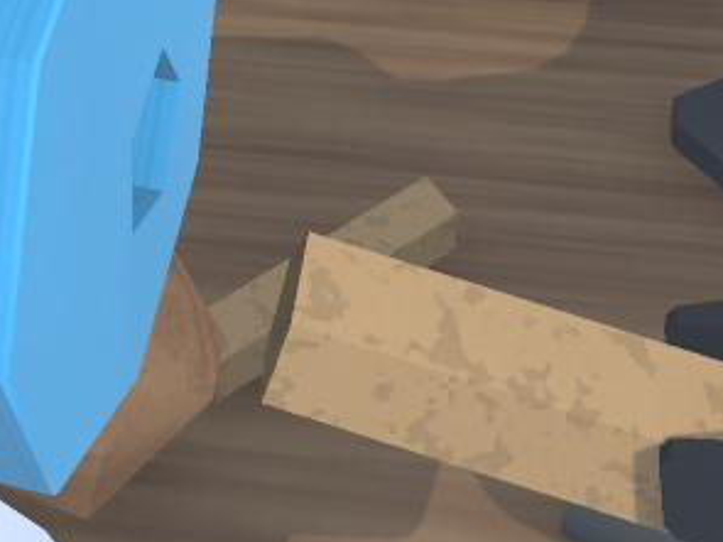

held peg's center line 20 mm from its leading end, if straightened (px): (505, 360)
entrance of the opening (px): (155, 139)
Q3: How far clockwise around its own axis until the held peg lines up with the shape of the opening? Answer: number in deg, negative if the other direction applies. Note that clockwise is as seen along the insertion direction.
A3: -4
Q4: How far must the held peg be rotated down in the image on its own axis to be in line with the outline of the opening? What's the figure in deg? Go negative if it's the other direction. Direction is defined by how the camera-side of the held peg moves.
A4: 4
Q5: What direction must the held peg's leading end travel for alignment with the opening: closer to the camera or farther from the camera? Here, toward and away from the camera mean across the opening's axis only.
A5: closer
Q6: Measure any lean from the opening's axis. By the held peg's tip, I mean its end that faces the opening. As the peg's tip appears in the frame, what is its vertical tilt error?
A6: Tip tilted up
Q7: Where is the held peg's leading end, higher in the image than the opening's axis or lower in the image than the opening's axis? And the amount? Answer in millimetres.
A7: 12.5 mm lower
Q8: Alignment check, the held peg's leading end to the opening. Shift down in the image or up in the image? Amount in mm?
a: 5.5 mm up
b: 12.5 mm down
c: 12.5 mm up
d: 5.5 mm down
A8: c
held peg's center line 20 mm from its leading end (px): (495, 380)
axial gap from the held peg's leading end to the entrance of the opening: 11.7 mm
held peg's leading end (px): (283, 313)
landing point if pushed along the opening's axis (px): (159, 287)
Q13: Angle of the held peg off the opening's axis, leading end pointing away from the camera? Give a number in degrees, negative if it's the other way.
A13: -14
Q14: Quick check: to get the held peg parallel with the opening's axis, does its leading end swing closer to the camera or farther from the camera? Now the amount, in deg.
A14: 14° farther
